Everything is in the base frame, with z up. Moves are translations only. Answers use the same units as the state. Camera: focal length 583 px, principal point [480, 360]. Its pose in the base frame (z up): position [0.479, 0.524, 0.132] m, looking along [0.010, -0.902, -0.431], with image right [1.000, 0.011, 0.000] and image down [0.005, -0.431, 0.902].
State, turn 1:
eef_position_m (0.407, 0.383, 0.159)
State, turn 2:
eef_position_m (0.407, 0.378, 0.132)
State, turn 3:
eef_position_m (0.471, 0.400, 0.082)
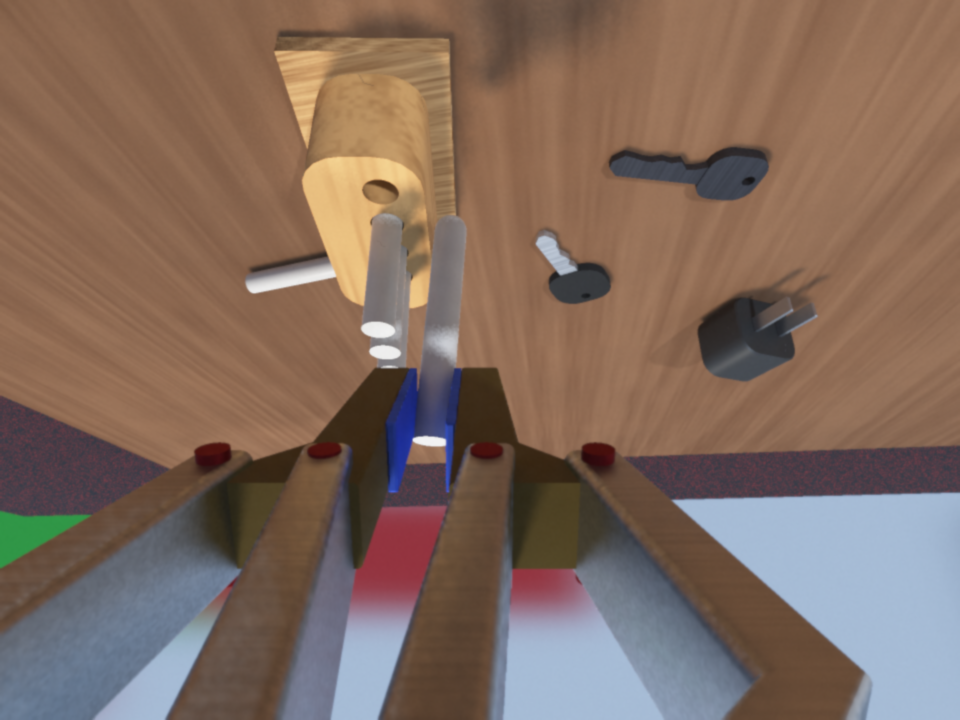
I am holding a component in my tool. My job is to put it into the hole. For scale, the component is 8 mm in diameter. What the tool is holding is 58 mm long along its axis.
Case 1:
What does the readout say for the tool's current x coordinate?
0.471 m

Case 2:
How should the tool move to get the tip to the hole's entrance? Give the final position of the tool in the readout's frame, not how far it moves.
(0.453, 0.406, 0.079)

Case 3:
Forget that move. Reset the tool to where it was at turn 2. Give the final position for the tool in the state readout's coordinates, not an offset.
(0.407, 0.378, 0.132)
